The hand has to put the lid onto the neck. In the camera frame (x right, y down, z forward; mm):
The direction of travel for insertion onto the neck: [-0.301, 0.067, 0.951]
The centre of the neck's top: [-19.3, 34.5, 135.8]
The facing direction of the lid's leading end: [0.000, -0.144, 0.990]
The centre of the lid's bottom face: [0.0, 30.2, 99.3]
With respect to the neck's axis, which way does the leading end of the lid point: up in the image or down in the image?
Up
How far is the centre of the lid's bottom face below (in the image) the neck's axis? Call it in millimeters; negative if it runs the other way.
-1.8
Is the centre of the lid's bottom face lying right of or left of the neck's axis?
Right
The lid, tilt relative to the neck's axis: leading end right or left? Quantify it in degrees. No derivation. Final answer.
Right, 17°
